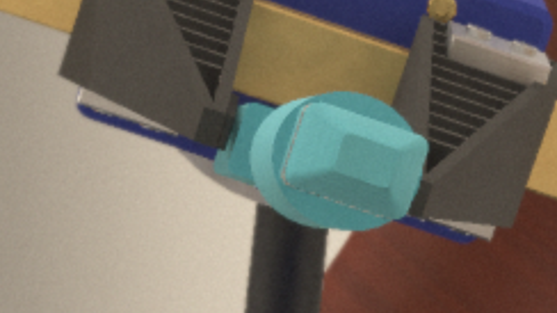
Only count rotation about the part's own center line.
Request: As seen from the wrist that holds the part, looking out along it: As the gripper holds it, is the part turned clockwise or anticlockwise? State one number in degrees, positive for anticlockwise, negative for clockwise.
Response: -0.1
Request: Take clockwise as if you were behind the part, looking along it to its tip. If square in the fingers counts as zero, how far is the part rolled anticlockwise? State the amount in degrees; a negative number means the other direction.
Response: -0.1
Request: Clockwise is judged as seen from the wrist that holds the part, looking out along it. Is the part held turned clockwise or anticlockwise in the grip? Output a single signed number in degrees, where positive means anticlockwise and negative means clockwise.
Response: -0.1
